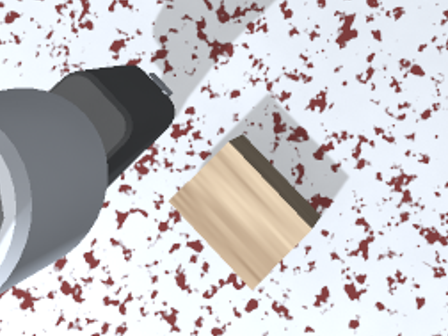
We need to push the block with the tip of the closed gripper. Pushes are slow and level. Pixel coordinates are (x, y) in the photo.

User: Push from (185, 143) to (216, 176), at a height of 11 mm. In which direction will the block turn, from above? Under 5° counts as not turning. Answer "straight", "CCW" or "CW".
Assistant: straight
